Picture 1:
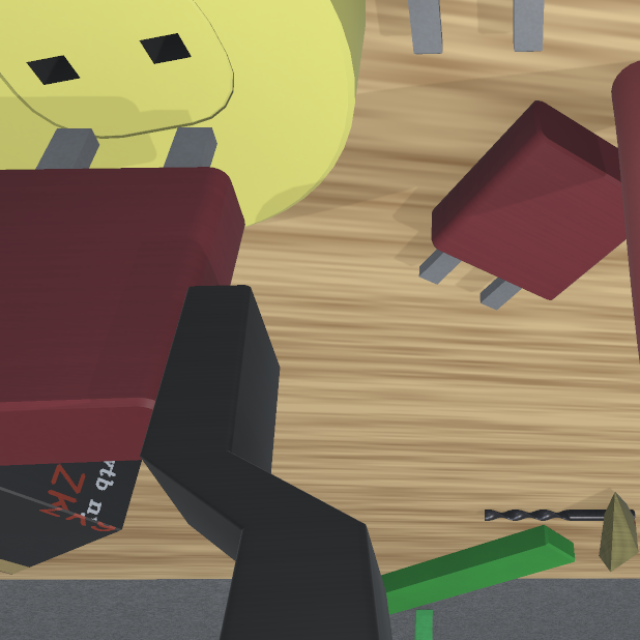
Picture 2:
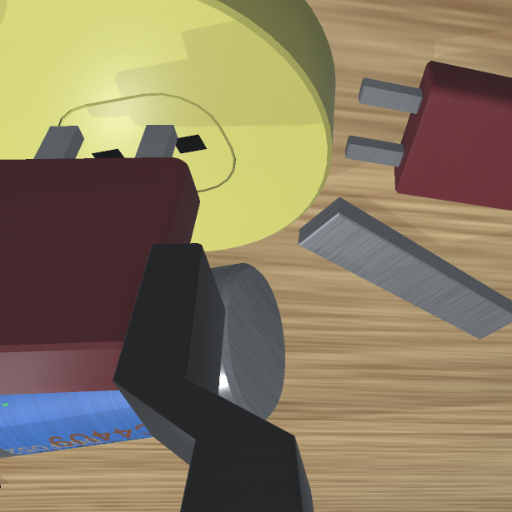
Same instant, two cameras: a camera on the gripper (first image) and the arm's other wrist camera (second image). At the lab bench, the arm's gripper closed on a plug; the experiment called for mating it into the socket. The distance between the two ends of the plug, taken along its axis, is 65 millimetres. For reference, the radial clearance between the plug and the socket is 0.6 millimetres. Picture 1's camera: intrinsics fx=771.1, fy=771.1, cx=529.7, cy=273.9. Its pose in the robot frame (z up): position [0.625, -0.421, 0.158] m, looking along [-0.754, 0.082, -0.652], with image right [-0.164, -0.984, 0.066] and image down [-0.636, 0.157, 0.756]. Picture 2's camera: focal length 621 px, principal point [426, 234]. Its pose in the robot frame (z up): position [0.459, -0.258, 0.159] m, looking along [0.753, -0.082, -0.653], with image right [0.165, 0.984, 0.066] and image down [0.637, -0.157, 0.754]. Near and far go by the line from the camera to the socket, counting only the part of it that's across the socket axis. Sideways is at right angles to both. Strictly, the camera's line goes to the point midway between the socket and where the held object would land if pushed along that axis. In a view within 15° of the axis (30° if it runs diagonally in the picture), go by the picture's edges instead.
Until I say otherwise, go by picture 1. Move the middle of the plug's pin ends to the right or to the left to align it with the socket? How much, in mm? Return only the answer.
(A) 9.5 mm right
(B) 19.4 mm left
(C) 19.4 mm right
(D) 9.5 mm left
D

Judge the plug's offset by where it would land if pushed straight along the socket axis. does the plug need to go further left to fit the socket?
yes

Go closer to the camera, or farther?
Closer.

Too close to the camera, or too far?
Too far.

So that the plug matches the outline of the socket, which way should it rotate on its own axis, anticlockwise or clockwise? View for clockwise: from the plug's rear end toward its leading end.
Anticlockwise

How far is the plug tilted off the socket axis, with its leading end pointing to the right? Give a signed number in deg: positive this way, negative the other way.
0

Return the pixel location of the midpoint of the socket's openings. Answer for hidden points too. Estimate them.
[109, 59]

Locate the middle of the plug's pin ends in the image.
[139, 134]

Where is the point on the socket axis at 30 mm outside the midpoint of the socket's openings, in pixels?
[54, 168]

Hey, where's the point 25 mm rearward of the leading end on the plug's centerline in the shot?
[100, 228]

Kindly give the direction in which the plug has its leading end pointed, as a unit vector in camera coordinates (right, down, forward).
[-0.07, -0.76, 0.65]

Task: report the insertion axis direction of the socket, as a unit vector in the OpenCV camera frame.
[-0.07, -0.76, 0.65]

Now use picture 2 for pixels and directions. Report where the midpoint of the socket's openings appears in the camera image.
[149, 151]

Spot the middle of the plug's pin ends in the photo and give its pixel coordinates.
[115, 130]

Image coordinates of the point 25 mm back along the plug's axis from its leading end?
[85, 205]

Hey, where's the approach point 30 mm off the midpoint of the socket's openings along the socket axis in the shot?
[120, 237]

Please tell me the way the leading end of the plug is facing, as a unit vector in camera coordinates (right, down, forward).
[-0.07, -0.75, 0.65]

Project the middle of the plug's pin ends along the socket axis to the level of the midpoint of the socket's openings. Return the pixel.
[122, 113]

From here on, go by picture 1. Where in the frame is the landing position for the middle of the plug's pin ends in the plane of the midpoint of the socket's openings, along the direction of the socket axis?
[147, 113]

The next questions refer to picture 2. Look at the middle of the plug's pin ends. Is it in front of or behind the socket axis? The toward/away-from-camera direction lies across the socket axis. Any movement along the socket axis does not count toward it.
In front

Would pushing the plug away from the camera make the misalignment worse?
No

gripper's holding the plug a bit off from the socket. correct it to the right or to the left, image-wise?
to the right

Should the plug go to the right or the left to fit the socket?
It should go to the right.
